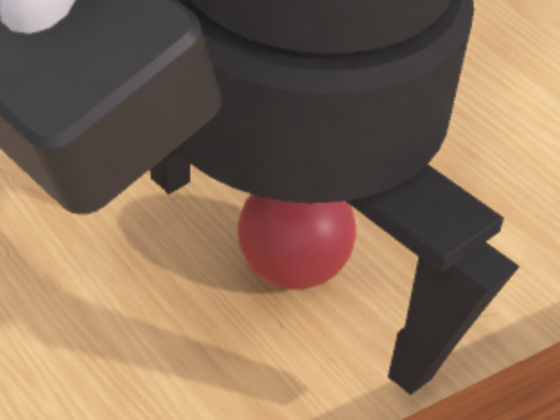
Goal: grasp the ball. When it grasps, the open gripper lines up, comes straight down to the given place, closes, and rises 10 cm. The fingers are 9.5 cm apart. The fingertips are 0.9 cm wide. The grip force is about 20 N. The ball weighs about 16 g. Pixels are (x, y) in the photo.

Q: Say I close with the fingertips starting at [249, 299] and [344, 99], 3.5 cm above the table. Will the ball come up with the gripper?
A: No
